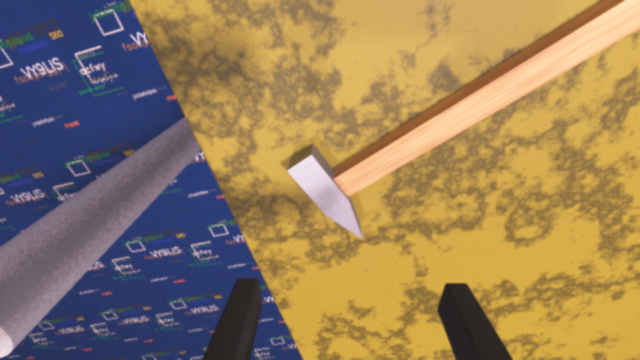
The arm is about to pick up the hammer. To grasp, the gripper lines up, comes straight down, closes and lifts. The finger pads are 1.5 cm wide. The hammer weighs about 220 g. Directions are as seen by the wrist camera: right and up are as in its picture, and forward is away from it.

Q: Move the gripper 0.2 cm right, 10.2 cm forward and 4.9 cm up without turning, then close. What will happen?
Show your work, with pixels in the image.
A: Open fingertips: [292, 167] and [382, 168]
Their height above the table: 0.8 cm
Way in: a finger hits the hammer at [287, 170].
Answer: A finger hits the hammer on the way in.

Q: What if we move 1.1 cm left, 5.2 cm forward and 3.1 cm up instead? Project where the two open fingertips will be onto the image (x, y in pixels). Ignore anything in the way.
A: [260, 196] and [379, 198]

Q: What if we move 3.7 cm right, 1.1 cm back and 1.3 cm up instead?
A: [370, 264] and [573, 269]

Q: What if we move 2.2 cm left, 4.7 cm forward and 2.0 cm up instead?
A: [236, 217] and [359, 220]
